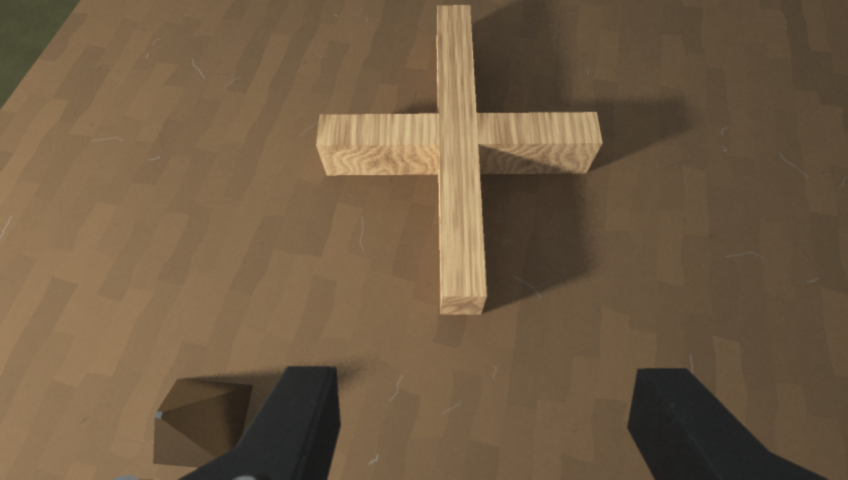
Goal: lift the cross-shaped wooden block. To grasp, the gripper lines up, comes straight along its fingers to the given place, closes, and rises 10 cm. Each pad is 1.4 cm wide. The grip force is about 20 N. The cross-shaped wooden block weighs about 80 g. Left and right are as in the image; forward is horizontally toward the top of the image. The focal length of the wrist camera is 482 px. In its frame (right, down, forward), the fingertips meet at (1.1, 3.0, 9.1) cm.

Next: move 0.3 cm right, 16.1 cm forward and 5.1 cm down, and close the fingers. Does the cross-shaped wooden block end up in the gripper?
No.

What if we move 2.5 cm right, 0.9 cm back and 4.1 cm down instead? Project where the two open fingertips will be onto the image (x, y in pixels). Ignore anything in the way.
(460, 452) and (675, 454)

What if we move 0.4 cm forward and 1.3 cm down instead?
(351, 386) and (604, 387)

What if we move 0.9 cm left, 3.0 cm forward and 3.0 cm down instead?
(331, 296) and (535, 297)

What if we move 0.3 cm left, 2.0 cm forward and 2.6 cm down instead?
(349, 327) and (565, 328)

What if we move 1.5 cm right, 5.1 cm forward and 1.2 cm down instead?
(421, 195) and (637, 195)

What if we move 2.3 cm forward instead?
(347, 280) and (611, 281)
